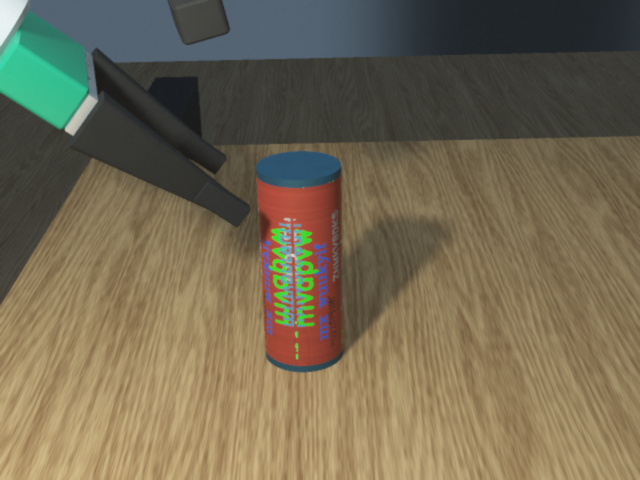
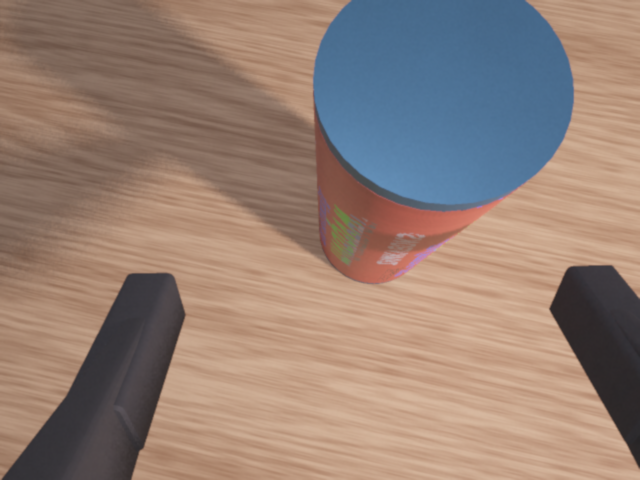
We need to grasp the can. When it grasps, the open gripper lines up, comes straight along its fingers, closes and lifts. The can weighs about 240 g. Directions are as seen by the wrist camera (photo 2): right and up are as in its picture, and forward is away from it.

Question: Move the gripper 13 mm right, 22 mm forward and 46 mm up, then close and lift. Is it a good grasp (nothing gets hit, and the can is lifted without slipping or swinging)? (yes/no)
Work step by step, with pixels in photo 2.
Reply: Open fingertips: (254, 117) and (560, 111)
Their height above the table: 106 mm
Way in: clear.
The fingers overlap it by 44 mm from their tips.
Width at the pads: 52 mm
Once gripped, the pads press on it head-on.
Weight: about 240 g
Center of mass: (392, 188)
The pads can hold that.
Answer: yes
